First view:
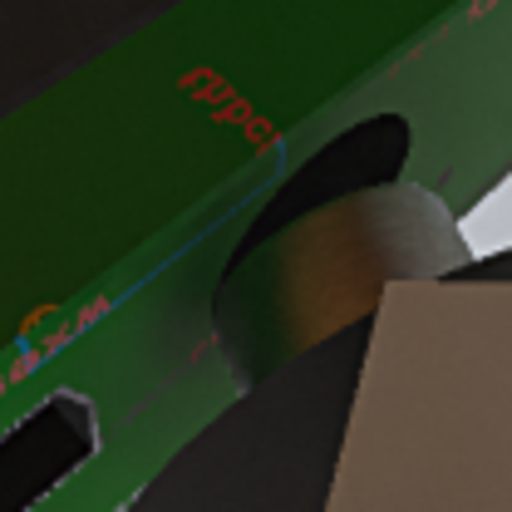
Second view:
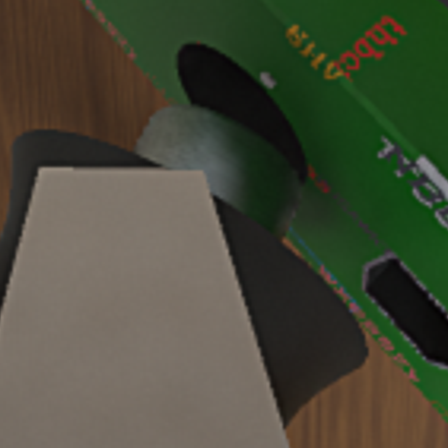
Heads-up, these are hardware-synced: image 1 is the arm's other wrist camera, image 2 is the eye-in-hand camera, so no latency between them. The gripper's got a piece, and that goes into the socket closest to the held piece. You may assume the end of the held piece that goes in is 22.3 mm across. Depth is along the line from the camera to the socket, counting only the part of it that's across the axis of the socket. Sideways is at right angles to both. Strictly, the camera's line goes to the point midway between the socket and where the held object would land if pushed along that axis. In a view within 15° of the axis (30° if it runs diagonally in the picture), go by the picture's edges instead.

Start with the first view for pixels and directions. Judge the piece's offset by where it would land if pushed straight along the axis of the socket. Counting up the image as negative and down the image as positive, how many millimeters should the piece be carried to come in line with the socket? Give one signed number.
-1.7 mm
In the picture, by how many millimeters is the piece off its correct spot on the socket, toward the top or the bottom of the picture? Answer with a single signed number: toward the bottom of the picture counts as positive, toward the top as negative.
+1.7 mm
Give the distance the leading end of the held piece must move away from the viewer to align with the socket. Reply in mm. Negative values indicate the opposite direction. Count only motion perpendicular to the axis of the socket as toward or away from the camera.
2.7
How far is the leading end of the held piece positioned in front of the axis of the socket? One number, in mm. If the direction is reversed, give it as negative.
2.7
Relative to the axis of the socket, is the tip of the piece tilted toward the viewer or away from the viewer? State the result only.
away
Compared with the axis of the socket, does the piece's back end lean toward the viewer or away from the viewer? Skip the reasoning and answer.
toward
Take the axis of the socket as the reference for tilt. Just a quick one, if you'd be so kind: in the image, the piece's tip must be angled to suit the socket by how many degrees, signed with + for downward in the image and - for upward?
+18°
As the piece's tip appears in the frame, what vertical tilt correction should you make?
Tip tilted down
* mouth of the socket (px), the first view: (317, 222)
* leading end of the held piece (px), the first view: (328, 260)
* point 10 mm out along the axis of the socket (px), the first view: (394, 295)
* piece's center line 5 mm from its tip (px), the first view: (352, 309)
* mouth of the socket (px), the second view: (238, 116)
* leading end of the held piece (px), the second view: (226, 154)
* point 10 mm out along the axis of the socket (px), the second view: (185, 162)
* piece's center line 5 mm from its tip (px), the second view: (210, 185)
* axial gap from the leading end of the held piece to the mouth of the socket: 4.2 mm
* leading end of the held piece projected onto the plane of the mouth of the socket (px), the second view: (248, 135)
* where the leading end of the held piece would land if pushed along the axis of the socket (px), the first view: (296, 229)
